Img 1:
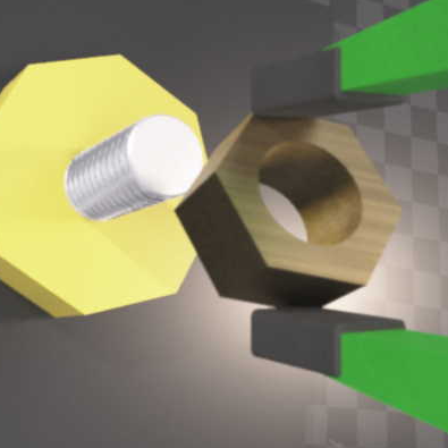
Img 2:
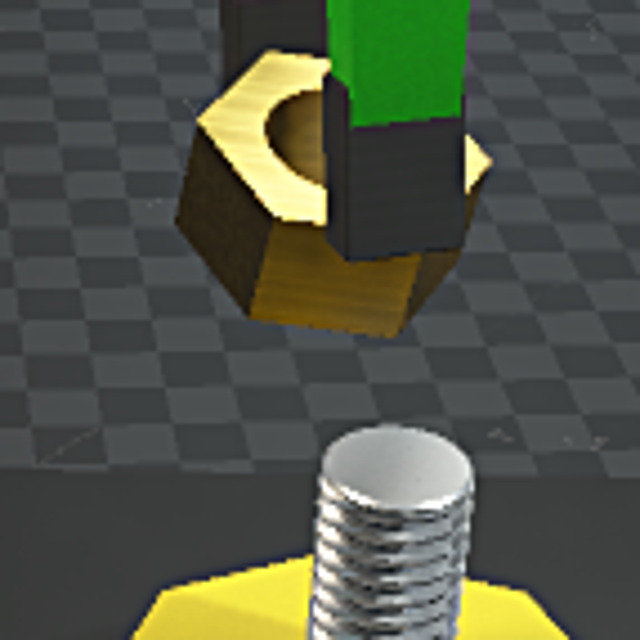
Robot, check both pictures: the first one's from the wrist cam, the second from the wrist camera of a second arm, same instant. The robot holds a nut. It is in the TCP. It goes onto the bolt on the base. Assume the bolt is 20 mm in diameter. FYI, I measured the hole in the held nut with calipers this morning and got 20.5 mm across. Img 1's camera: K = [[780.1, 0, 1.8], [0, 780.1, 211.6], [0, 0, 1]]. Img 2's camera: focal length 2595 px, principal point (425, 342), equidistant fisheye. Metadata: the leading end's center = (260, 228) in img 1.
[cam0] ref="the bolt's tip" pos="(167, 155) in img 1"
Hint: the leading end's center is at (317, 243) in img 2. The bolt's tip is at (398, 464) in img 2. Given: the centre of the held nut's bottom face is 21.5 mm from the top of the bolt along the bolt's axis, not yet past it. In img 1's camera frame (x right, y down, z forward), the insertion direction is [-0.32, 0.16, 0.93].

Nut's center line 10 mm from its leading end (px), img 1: (288, 207)
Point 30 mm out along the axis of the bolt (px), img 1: (250, 118)
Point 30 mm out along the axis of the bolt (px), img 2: (419, 252)
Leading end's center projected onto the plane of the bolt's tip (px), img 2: (305, 389)
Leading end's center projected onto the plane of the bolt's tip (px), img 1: (199, 242)

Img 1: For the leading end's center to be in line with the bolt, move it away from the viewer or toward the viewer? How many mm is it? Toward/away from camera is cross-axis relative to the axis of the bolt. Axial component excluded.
0.5 mm toward

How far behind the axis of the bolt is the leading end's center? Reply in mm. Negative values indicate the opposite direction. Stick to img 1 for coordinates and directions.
0.5

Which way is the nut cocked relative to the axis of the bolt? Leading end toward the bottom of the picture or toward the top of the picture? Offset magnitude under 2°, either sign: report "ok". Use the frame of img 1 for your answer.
Down

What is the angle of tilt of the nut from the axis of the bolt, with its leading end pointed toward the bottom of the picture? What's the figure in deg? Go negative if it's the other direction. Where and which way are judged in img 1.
15

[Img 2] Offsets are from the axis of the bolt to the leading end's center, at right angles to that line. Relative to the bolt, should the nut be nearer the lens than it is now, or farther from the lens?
Nearer

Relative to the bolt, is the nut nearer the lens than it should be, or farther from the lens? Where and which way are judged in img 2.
Farther
